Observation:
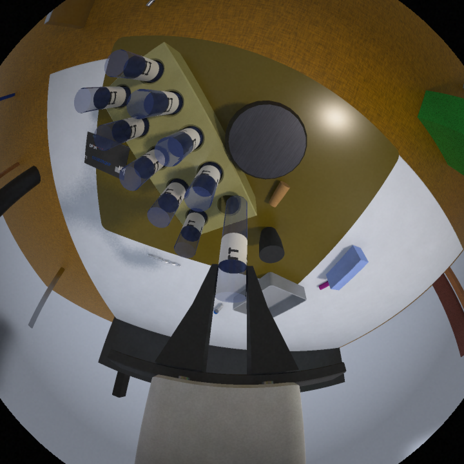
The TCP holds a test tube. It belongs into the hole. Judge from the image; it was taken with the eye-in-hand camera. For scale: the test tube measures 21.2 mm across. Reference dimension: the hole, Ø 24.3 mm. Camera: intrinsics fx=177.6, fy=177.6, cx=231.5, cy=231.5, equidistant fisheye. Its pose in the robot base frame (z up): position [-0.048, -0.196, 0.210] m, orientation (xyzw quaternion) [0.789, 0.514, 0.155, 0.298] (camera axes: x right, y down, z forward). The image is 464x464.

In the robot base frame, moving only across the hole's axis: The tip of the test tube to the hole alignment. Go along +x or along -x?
+x

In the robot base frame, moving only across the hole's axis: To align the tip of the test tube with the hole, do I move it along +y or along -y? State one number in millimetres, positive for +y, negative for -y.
-13

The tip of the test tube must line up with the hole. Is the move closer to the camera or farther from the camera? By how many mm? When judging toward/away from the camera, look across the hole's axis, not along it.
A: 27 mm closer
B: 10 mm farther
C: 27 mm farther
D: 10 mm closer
B

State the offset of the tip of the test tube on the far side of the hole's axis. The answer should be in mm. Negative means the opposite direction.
-10

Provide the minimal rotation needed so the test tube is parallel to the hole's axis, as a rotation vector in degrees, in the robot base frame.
[-4, -9, 0]

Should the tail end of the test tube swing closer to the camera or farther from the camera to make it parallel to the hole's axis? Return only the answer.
Closer

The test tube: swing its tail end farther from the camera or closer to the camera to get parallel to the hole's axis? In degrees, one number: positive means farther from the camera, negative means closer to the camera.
-10

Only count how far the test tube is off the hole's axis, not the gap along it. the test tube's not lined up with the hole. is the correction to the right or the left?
to the left

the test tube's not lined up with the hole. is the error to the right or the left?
to the right

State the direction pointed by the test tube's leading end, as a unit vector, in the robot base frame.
[-0.15, 0.07, -0.99]

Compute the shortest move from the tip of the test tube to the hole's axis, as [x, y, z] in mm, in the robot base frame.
[3.6, -12.7, 0.0]

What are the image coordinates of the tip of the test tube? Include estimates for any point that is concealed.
[236, 203]

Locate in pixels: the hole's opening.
[227, 205]

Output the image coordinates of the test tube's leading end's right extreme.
[246, 204]

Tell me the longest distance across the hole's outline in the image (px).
22 px

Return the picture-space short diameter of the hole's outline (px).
19 px

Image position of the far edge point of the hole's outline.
[226, 215]

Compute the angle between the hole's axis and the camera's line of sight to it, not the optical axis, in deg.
31 degrees

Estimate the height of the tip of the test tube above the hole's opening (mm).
9 mm

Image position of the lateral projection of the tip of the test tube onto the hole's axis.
[227, 210]

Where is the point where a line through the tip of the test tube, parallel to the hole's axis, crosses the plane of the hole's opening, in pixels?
[237, 199]

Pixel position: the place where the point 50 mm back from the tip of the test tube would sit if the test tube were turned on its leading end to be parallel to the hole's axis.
[234, 235]
